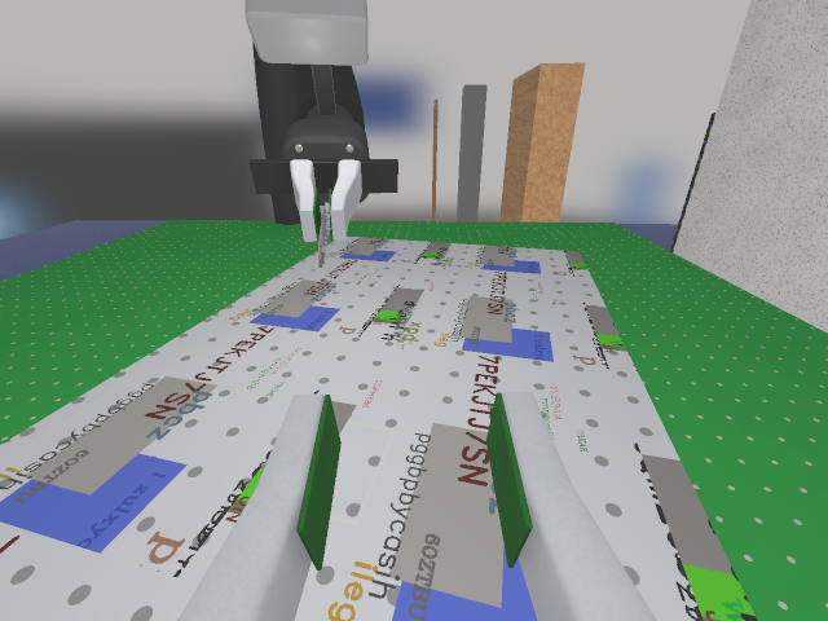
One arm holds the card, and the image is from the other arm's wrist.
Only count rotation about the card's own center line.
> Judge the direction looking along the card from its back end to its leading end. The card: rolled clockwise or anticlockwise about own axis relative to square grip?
anticlockwise

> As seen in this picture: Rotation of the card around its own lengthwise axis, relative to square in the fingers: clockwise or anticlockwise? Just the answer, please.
clockwise

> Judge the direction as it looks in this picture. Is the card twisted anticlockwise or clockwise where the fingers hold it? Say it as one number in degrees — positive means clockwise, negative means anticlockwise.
16
